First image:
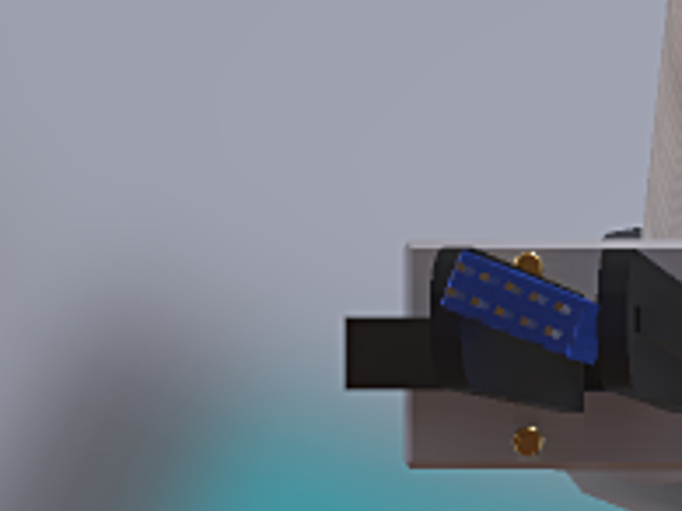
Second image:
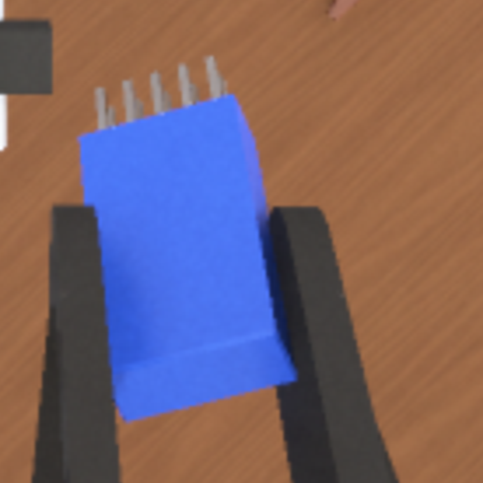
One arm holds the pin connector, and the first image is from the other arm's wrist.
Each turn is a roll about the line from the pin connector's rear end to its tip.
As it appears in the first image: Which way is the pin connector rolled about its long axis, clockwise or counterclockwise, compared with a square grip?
Clockwise
